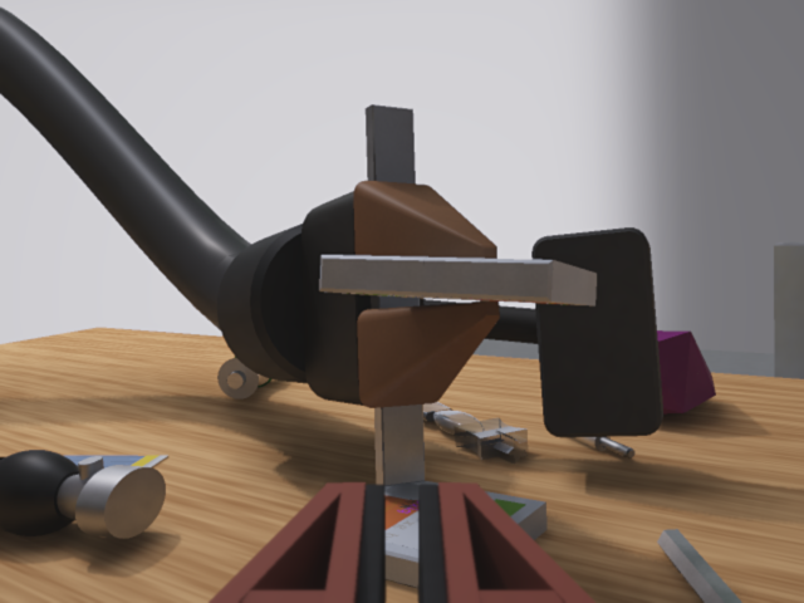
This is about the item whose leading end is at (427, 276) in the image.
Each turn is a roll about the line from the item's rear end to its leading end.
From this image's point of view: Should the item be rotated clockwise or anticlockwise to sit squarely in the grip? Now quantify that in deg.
anticlockwise, 5°
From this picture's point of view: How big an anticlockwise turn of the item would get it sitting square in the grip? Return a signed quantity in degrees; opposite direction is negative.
5
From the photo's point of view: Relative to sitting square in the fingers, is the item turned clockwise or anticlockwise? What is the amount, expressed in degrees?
clockwise, 5°
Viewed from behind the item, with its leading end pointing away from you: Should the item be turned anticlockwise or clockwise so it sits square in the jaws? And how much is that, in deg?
clockwise, 5°
